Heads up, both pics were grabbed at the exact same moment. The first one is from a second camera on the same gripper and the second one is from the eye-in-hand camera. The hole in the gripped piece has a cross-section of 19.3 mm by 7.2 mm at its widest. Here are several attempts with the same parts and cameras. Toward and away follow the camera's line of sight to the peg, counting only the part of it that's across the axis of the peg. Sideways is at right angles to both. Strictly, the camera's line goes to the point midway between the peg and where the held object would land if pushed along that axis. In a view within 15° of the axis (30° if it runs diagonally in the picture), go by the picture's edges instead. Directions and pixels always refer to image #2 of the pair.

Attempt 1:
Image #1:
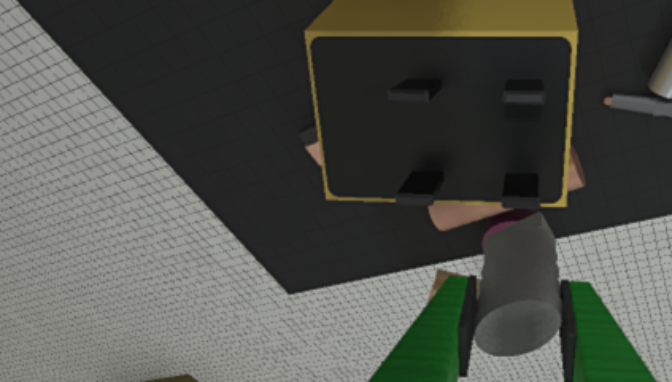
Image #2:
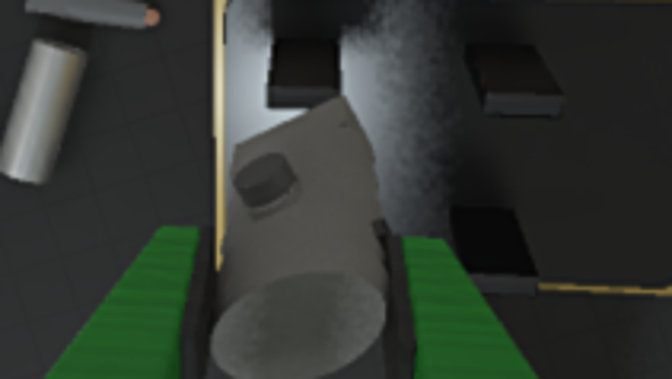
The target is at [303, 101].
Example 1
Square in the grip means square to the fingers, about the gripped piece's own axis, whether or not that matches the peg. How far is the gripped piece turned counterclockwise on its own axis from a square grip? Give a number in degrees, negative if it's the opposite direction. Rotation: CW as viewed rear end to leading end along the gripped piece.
29
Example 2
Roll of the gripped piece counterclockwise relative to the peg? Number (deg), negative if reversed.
29
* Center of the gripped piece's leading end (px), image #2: [302, 146]
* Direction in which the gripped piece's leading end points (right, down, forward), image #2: [0.09, -0.37, 0.92]

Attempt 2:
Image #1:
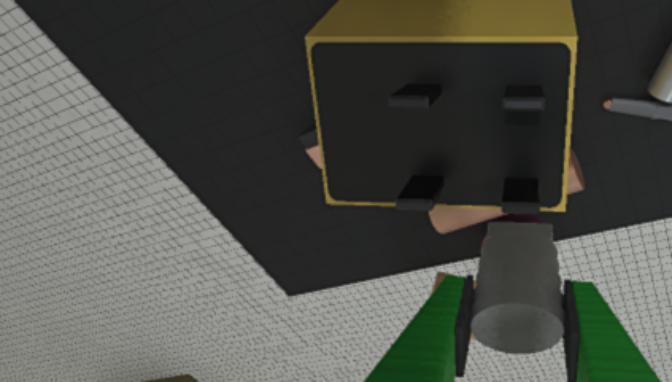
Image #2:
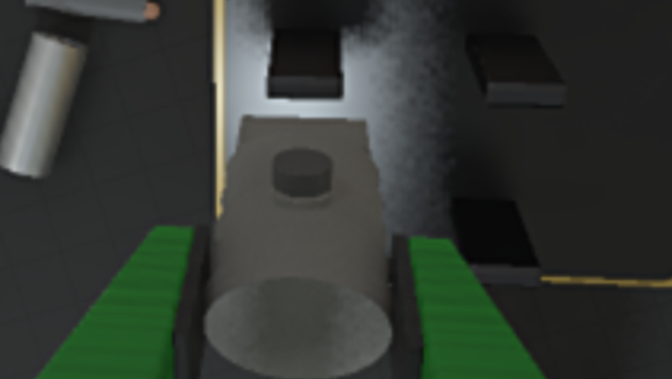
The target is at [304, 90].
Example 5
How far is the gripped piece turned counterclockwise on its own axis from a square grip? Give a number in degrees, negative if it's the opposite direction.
0
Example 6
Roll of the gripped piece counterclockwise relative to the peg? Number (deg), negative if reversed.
0
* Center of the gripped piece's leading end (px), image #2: [302, 146]
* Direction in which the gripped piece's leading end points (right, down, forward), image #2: [0.09, -0.37, 0.92]

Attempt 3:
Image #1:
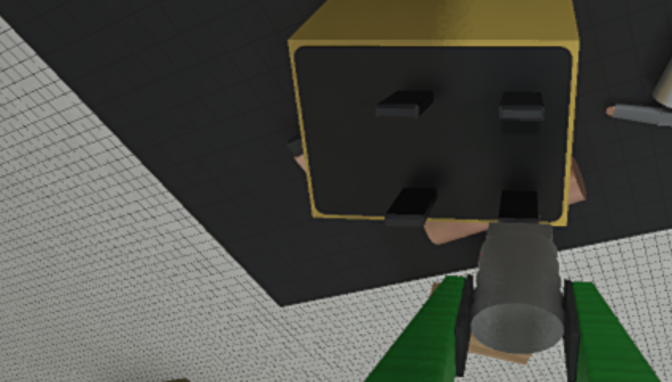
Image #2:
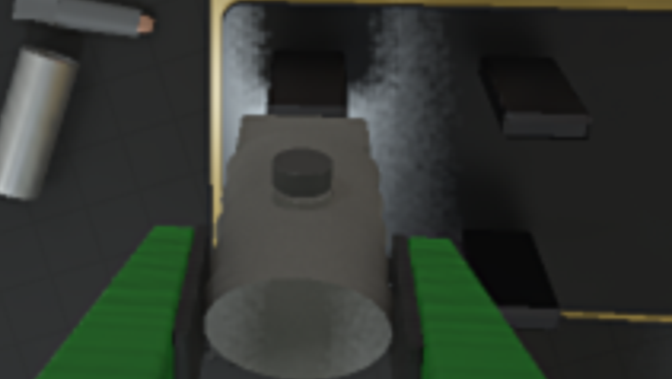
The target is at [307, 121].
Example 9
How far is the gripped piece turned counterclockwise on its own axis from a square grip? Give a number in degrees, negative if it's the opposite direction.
0
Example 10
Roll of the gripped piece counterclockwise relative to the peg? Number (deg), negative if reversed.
0
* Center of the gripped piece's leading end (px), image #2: [303, 145]
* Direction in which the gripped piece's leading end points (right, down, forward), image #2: [0.10, -0.38, 0.92]

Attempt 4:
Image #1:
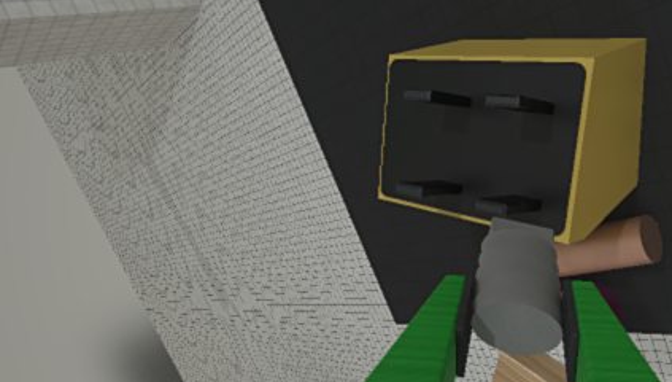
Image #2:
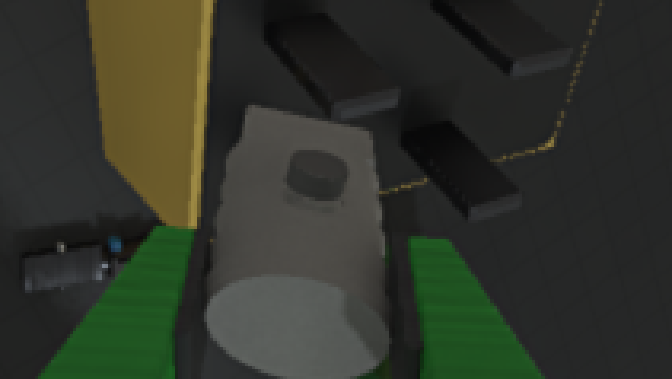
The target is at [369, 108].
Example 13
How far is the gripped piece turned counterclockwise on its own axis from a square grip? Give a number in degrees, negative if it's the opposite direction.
-11
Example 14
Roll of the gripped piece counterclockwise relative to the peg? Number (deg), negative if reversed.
-10
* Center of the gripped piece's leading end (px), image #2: [302, 146]
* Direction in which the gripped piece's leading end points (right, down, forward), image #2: [0.09, -0.37, 0.92]
